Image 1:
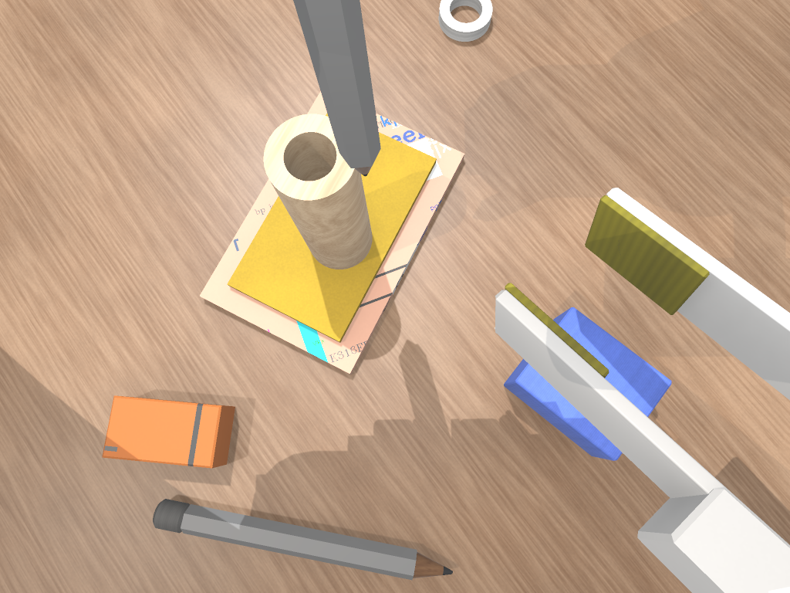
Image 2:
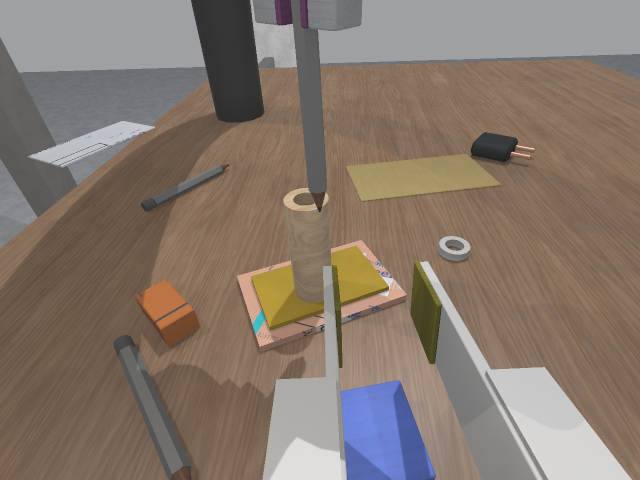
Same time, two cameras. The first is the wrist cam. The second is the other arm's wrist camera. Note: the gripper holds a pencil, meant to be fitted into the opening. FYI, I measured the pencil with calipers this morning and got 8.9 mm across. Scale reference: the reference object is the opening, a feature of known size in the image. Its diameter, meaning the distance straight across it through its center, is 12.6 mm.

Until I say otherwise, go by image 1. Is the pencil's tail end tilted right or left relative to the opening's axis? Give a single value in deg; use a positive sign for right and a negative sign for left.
-1.3

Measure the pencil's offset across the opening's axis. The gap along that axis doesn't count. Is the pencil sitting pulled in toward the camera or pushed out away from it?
Pulled in toward the camera, 8.2 mm.

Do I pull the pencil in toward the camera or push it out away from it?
Push it out away from the camera, 8.2 mm.
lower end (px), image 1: [365, 174]
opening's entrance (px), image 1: [310, 156]
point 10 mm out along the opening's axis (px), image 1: [302, 135]
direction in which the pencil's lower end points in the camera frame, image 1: [0.04, 0.21, 0.98]
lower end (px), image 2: [319, 211]
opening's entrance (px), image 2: [306, 198]
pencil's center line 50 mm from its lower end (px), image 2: [311, 98]
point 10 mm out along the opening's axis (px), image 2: [304, 180]
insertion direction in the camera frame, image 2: [0.04, 0.79, 0.61]
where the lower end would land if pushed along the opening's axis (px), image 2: [319, 212]
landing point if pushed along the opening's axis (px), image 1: [365, 174]
